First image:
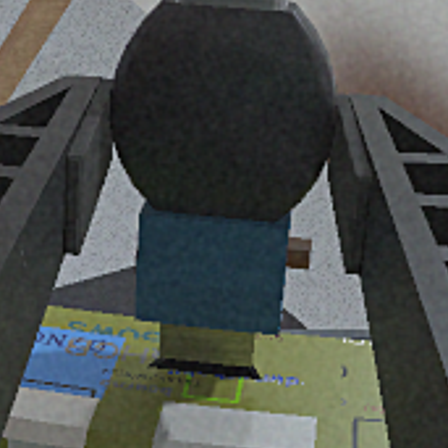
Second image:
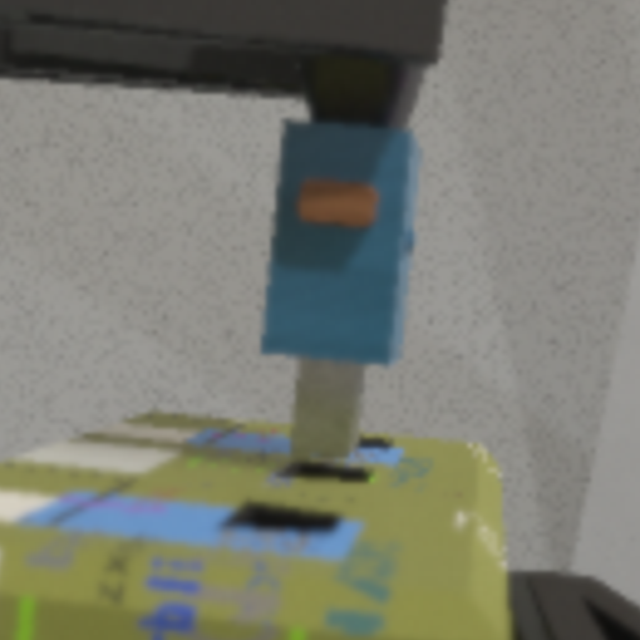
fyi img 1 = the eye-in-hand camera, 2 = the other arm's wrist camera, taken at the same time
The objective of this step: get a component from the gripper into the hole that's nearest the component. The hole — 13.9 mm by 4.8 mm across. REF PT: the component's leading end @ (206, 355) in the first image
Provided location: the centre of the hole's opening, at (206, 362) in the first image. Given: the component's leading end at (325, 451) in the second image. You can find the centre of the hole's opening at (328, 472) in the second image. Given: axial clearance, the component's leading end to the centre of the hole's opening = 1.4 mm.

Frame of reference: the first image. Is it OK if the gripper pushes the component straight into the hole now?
Yes. It's lined up and straight, so guide it straight in.
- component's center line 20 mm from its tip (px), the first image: (216, 221)
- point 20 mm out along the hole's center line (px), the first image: (216, 230)
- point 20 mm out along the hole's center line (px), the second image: (356, 182)
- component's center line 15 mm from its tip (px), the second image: (346, 234)
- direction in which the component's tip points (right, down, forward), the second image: [-0.10, 0.99, -0.03]
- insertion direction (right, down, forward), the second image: [-0.10, 1.00, -0.03]
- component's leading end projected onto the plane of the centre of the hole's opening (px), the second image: (323, 471)
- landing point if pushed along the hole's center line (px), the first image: (206, 364)
